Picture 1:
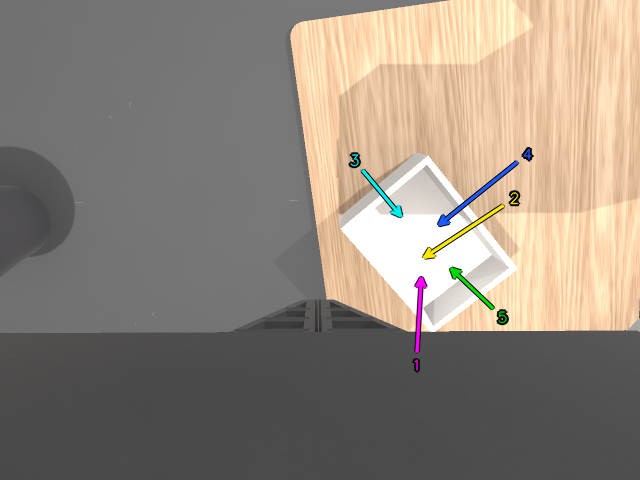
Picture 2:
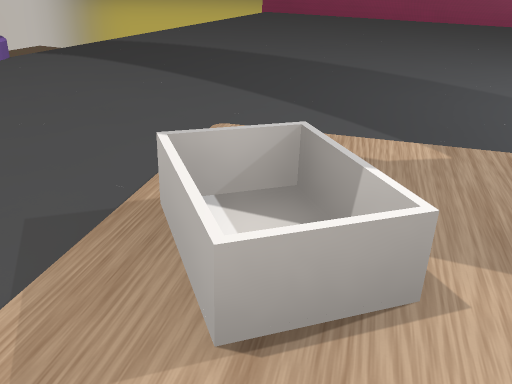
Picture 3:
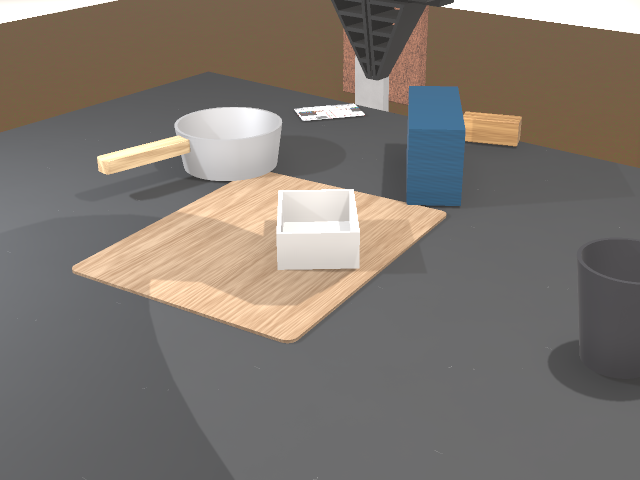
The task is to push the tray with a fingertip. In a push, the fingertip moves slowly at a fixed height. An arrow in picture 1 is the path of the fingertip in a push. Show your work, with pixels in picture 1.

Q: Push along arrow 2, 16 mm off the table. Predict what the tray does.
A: Center of mass: (422, 240)
Path: (502, 205) to (424, 256)
Looking along the push, its line passes 10 mm left of the center of mass.
Pushing on the left turns it clockwise.
Answer: It slides, and turns clockwise by about 30° (seen from above).
